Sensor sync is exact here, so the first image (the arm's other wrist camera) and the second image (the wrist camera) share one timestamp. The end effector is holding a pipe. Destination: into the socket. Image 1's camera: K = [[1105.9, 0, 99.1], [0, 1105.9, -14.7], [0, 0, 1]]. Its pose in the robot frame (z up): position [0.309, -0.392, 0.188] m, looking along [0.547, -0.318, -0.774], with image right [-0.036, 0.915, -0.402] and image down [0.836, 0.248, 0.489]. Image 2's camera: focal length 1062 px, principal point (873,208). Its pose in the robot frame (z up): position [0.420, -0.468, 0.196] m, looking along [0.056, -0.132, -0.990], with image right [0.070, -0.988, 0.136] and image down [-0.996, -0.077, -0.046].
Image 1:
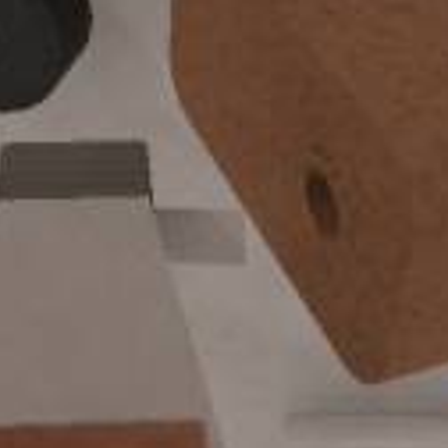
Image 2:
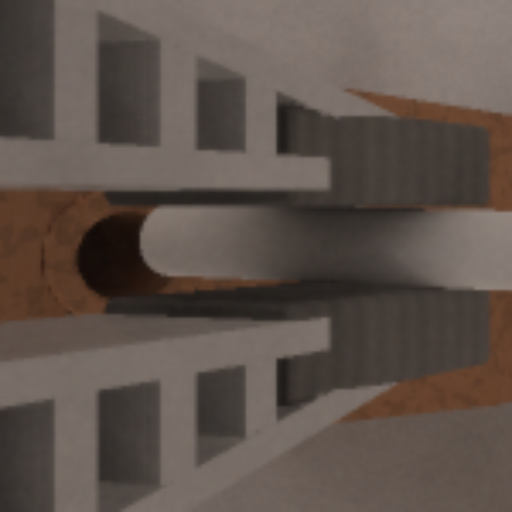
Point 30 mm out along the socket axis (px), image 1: (113,254)

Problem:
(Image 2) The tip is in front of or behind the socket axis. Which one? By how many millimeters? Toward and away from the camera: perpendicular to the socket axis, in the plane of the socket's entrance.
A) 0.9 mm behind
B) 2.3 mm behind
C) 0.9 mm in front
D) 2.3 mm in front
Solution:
C

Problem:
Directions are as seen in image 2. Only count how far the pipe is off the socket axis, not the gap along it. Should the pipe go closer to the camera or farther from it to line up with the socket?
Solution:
Farther

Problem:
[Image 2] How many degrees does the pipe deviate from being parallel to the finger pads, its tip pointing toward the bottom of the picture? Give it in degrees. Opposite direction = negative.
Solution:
-1
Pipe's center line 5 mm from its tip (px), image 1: (206,236)

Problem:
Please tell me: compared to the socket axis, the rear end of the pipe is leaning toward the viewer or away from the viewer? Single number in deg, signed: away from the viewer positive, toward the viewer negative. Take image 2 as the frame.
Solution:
+21

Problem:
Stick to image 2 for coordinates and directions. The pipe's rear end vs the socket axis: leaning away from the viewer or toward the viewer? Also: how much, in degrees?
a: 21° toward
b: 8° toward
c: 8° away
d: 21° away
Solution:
d
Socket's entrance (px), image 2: (131,256)
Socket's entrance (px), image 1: (318,203)
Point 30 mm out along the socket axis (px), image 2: (272,265)
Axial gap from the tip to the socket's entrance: 11.6 mm
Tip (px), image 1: (243,238)
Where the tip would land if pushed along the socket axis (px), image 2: (123,237)

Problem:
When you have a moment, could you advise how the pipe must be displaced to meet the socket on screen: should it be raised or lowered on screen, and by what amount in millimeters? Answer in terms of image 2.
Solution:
Lowered, 2.0 mm

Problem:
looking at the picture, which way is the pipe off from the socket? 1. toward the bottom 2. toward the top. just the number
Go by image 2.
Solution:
2
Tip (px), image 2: (172,239)
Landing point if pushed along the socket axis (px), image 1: (320,218)
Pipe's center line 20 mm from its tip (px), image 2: (343,245)

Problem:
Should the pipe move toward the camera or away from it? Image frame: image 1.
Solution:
toward

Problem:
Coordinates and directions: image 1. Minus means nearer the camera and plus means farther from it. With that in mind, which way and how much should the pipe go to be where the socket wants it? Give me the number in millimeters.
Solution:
-0.9 mm
